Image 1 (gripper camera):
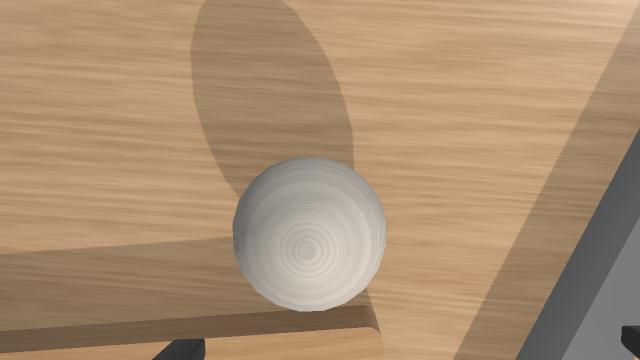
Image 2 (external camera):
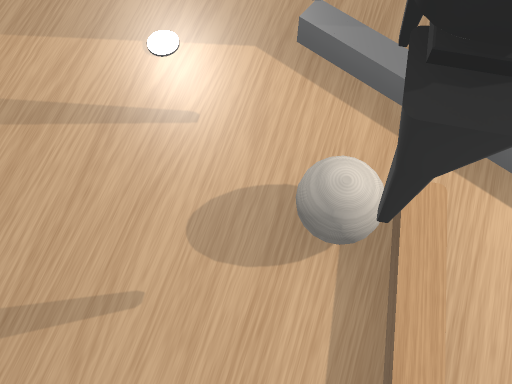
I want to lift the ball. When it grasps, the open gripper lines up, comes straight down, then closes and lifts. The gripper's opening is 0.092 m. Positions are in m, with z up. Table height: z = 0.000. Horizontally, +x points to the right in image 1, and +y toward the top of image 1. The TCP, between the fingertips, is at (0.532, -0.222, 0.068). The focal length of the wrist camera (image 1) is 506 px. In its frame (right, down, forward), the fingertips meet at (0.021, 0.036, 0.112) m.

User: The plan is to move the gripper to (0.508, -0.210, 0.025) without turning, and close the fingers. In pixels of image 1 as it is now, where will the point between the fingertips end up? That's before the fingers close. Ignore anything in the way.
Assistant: (309, 242)

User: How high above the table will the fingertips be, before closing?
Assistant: 0.025 m

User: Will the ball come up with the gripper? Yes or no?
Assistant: Yes
